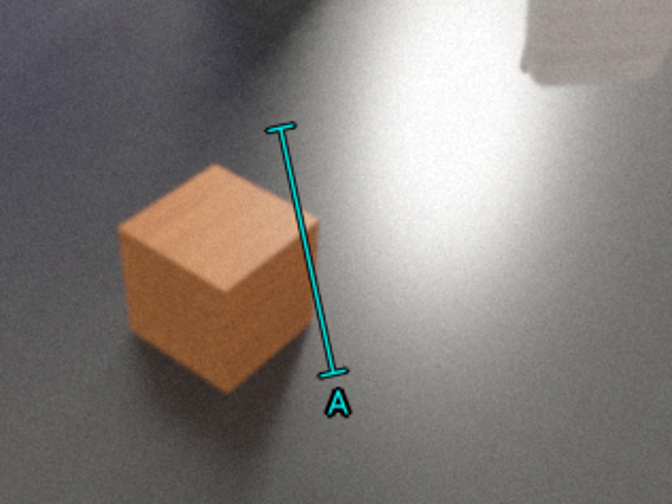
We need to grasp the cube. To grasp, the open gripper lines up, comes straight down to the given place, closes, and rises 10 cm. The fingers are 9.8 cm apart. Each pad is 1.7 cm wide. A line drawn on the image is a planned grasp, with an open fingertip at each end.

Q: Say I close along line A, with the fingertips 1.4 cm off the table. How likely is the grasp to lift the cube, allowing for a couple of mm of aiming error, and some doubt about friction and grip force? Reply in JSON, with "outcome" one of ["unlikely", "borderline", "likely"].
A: {"outcome": "unlikely"}
